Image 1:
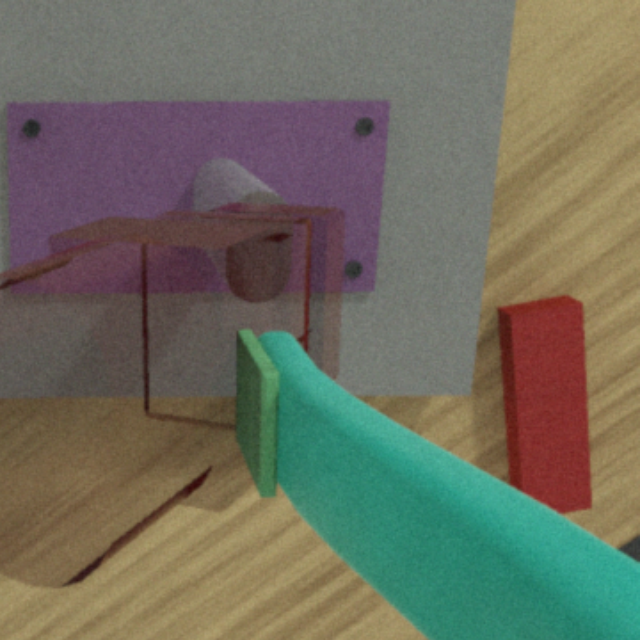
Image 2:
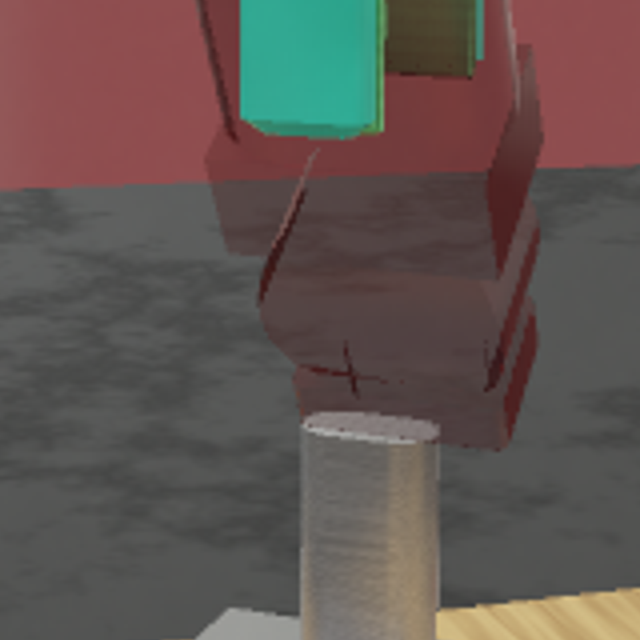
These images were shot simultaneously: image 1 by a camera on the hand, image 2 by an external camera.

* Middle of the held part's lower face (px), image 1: x=282, y=290
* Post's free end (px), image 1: x=259, y=248
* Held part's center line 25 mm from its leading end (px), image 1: x=223, y=324
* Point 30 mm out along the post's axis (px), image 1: x=289, y=281
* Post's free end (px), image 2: x=370, y=427
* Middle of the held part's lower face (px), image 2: x=421, y=382
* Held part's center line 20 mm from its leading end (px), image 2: x=403, y=287
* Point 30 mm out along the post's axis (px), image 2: x=372, y=227
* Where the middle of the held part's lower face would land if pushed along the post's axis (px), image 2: x=420, y=425
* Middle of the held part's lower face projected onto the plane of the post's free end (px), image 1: x=276, y=283

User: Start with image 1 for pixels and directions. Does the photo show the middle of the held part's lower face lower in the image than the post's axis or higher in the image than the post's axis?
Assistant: Lower

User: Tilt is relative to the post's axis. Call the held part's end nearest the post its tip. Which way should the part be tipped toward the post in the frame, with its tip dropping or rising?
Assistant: dropping

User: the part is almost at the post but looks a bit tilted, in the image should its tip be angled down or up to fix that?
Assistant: its tip should be angled down.

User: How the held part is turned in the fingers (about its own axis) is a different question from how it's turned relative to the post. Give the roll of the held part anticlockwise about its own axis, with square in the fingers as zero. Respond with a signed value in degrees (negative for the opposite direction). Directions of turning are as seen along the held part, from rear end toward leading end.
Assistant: 0

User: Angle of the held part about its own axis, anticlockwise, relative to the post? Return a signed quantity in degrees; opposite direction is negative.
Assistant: 2

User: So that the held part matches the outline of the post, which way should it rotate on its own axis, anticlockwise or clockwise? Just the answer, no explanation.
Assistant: Clockwise

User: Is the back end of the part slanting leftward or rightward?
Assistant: It slants leftward.

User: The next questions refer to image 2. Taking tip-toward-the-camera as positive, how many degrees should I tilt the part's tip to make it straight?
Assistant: 31 degrees

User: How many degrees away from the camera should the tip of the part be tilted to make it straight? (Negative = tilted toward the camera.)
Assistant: -31°

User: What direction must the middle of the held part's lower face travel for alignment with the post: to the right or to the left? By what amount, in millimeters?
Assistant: 7 mm left
